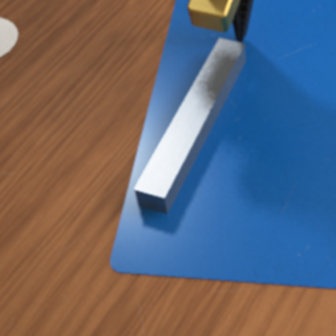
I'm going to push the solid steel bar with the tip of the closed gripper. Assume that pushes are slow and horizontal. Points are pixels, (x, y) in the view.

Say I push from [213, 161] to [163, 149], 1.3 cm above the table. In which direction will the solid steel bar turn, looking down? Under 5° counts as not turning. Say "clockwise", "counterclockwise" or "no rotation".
clockwise
